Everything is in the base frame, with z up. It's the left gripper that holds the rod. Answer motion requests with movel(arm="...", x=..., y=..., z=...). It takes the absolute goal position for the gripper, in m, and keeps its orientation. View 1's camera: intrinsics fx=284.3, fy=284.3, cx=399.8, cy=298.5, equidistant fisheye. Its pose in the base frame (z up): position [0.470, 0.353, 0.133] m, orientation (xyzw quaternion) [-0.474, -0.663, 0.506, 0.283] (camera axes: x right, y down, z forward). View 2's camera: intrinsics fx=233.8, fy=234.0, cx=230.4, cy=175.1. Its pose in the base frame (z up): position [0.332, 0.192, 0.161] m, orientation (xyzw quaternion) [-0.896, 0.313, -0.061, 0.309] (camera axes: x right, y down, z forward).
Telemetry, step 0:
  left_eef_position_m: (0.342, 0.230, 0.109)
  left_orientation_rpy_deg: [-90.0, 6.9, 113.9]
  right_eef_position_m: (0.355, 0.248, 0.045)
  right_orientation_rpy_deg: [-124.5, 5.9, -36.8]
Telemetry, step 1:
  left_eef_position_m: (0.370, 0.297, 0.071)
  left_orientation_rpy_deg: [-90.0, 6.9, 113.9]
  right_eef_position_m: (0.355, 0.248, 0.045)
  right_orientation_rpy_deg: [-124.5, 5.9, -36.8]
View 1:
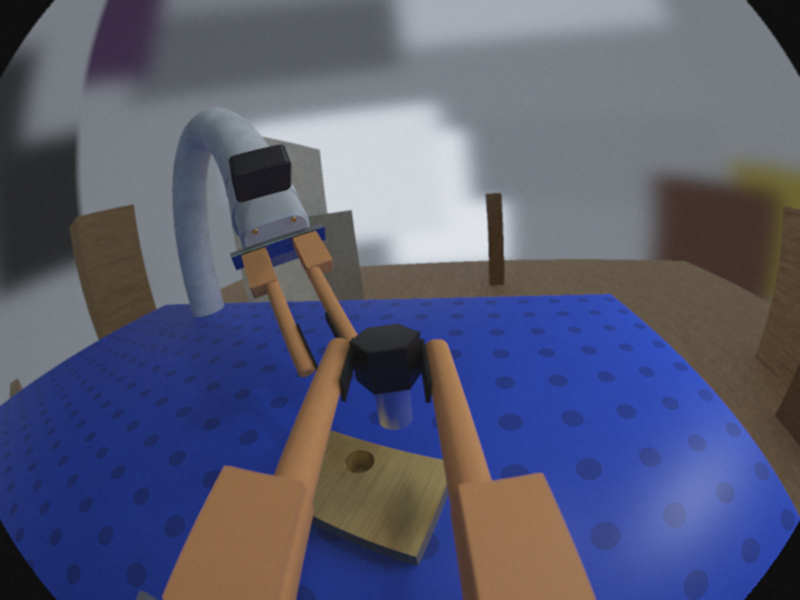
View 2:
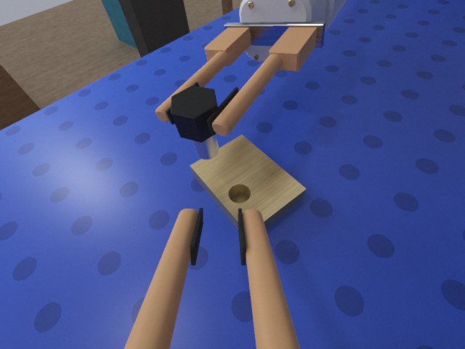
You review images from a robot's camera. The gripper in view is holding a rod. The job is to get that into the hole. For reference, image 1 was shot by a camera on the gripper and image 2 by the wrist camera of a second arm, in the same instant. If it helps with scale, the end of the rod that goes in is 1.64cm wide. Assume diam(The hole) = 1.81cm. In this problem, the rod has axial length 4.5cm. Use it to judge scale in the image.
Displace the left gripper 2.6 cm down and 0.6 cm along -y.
movel(arm="left", x=0.370, y=0.291, z=0.045)
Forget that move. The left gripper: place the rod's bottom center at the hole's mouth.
movel(arm="left", x=0.378, y=0.273, z=0.035)
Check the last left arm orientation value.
[-90.0, 6.9, 113.9]
